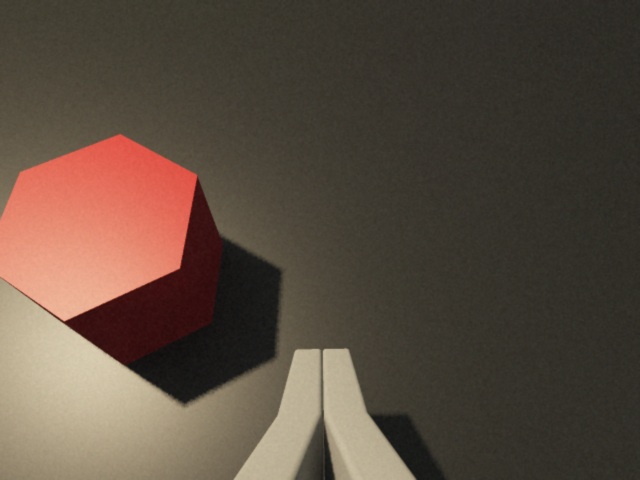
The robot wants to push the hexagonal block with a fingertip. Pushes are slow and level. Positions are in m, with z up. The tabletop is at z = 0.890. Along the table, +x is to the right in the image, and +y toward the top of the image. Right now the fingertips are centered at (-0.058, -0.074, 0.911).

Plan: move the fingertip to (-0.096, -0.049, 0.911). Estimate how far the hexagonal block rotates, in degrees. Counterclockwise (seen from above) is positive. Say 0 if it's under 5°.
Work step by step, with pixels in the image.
The push goes from (322, 382) to (161, 276).
In the image, it goes mostly left.
The center of mass is at (122, 252). Projected to the push's height, it's at (116, 244).
The push's line passes through the center of mass.
Pushing left, through the center of mass, slides it with almost no turn.
Answer: 0

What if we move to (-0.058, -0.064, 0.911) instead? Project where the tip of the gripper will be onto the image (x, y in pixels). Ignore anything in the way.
(322, 337)

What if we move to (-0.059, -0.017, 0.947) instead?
(312, 63)

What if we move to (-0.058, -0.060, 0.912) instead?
(322, 318)
